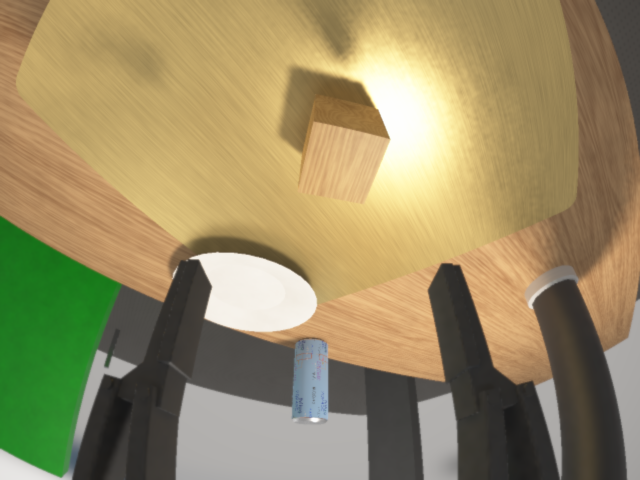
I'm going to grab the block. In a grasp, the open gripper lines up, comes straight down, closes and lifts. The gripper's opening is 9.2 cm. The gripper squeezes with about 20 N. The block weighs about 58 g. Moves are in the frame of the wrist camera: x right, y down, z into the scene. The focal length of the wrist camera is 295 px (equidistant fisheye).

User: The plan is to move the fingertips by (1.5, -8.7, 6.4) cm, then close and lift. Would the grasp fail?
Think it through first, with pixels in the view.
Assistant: Open fingertips: (271, 125) and (413, 130)
Their height above the table: 1.7 cm
Way in: clear.
The fingers overlap it by 2.8 cm from their tips.
Width at the pads: 4.7 cm
Once gripped, the pads press on it about 5° from head-on.
Weight: about 58 g
Center of mass: (340, 147), 1.4 cm horizontally from the middle of where it's gripped
The pads can hold that.
Answer: No

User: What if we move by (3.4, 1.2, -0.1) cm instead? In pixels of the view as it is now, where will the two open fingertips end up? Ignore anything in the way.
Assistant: (289, 305) and (499, 300)

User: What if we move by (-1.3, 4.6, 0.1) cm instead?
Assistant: (187, 372) and (396, 381)
